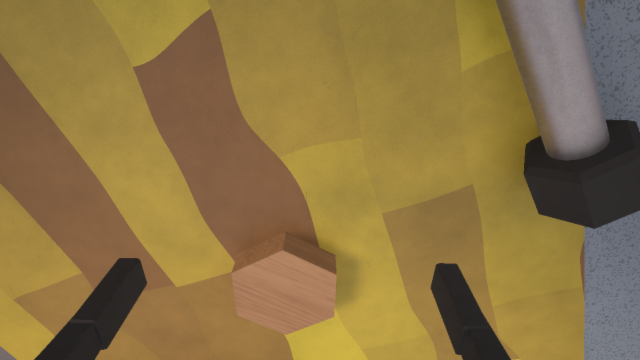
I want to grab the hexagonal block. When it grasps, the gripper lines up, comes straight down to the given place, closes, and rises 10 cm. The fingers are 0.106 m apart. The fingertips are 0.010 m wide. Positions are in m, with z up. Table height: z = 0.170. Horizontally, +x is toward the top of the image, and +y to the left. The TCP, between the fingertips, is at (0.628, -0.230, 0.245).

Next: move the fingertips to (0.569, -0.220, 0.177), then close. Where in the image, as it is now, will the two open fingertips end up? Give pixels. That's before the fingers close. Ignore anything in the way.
(201, 265) and (369, 268)

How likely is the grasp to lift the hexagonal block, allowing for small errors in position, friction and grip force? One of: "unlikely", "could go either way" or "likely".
likely
